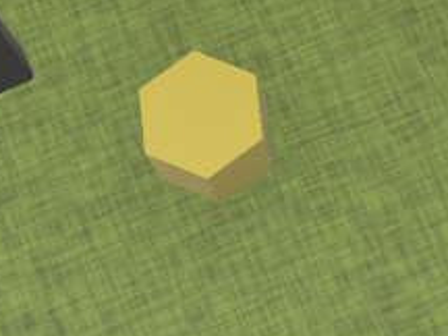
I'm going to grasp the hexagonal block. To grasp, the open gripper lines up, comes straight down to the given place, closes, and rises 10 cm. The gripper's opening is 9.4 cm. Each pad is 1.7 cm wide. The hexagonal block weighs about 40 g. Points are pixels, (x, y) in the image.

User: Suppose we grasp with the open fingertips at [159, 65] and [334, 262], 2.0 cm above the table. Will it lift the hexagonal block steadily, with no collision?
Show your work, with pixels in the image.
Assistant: Way in: clear.
The fingers overlap it by 1.3 cm from their tips.
Width at the pads: 3.9 cm
Once gripped, the pads press on it head-on.
Weight: about 40 g
Center of mass: [207, 128], 0.2 cm horizontally from the middle of where it's gripped
The pads can hold that.
Answer: Yes
